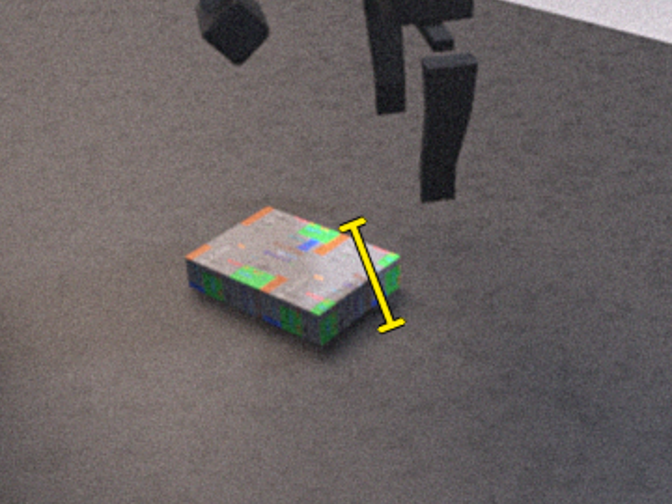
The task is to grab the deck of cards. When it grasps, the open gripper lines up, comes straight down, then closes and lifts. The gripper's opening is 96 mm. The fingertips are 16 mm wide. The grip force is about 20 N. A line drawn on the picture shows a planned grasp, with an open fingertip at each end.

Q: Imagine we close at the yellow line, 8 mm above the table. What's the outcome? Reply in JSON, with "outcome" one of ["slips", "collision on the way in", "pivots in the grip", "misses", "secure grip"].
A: {"outcome": "slips"}
